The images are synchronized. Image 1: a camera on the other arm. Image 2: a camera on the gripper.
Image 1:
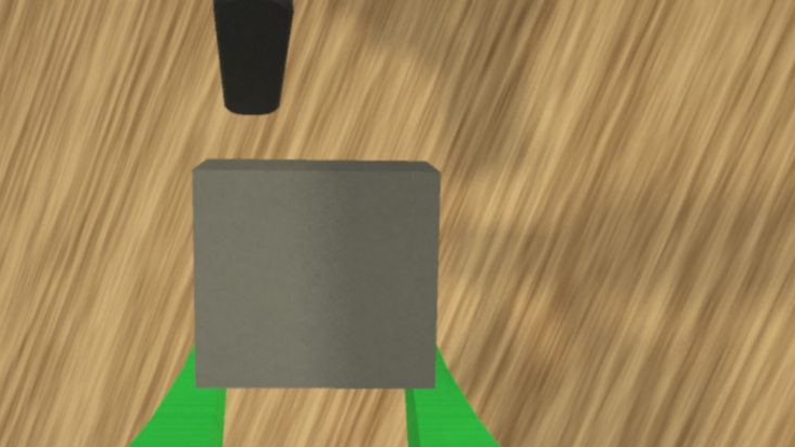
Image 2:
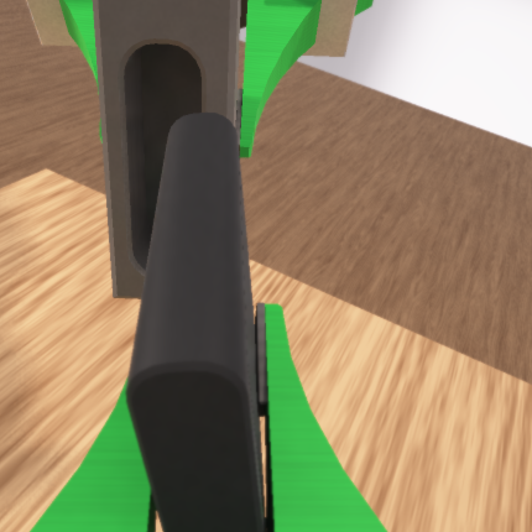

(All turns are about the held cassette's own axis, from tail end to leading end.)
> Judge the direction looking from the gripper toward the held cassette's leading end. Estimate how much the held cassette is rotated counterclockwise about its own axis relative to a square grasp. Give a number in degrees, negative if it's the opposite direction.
+7
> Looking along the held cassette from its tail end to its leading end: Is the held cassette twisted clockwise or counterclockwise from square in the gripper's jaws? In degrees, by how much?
7° counterclockwise
